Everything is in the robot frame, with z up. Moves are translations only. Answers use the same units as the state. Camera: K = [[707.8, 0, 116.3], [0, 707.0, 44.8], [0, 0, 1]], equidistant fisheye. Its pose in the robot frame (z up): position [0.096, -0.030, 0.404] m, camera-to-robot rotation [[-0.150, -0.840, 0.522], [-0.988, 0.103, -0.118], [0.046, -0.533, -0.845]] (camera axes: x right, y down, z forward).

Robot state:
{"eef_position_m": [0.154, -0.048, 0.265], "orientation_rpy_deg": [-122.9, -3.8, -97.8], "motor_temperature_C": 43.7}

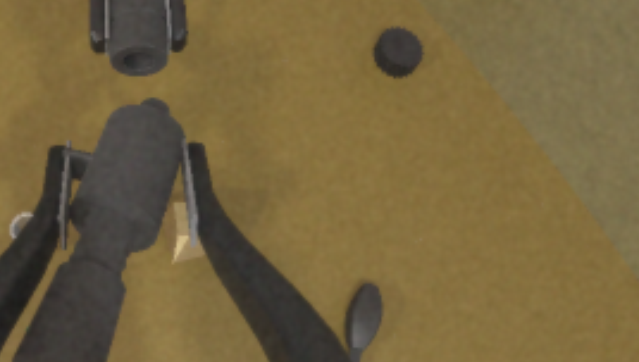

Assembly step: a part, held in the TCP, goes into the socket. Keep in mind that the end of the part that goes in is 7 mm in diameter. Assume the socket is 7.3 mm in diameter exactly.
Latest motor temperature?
43.7 C
